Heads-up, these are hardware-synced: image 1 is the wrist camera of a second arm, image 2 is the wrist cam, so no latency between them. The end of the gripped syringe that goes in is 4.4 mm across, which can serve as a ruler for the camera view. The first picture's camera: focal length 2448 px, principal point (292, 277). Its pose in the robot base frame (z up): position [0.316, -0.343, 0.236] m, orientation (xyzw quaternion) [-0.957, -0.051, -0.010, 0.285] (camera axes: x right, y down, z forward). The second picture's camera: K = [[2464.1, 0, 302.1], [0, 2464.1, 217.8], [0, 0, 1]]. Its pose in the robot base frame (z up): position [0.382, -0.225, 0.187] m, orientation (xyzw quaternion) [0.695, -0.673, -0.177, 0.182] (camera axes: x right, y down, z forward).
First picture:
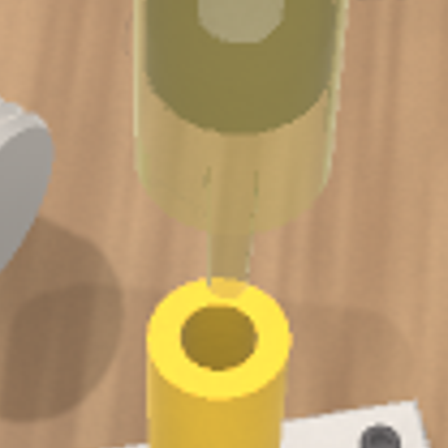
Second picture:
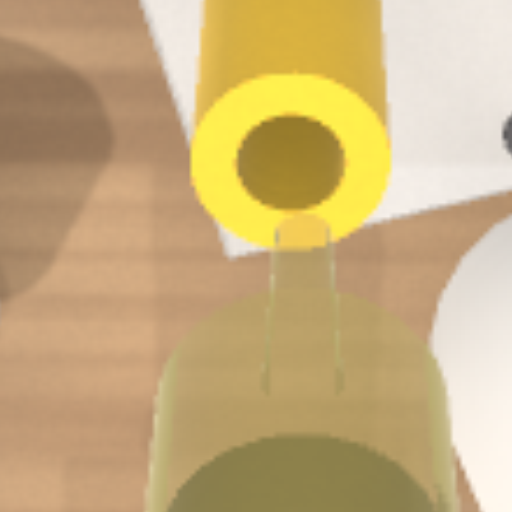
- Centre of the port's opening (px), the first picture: (218, 337)
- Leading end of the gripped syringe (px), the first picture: (227, 282)
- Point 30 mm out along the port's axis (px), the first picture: (227, 144)
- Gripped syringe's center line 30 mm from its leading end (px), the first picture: (237, 71)
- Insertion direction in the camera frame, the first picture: [-0.05, 0.54, 0.84]
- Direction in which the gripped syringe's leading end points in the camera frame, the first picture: [-0.05, 0.55, 0.84]
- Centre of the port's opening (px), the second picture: (290, 163)
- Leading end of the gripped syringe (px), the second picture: (303, 237)
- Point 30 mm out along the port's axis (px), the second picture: (288, 425)
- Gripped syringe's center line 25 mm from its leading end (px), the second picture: (302, 477)
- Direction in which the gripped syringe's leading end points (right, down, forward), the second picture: [0.00, -0.49, 0.87]
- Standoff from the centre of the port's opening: 11 mm
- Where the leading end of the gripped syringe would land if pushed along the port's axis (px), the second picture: (303, 155)
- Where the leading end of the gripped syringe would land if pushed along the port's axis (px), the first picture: (224, 345)
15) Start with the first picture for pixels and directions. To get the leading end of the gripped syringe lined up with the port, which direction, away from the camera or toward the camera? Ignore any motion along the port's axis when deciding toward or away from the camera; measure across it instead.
Away
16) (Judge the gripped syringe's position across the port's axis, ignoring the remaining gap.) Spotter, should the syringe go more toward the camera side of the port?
No
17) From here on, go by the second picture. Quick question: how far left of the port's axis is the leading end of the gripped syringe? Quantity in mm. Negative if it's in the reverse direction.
-1
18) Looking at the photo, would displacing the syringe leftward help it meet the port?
Yes
